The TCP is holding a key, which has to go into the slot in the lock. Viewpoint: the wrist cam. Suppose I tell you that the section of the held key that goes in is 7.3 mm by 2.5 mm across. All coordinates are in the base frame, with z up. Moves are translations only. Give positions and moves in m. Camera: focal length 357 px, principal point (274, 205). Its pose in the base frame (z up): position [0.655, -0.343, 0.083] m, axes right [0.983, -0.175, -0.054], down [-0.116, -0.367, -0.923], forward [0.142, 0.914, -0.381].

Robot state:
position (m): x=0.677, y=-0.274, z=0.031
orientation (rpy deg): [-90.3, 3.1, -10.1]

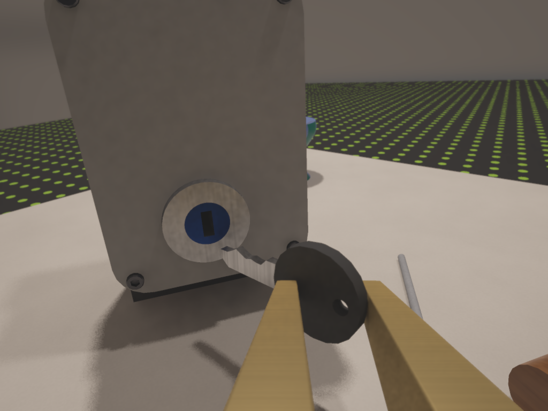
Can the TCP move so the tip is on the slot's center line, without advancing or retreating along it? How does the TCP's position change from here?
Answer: x=-0.003, y=0.000, z=0.007
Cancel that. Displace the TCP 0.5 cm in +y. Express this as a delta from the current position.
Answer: x=0.000, y=0.005, z=0.000
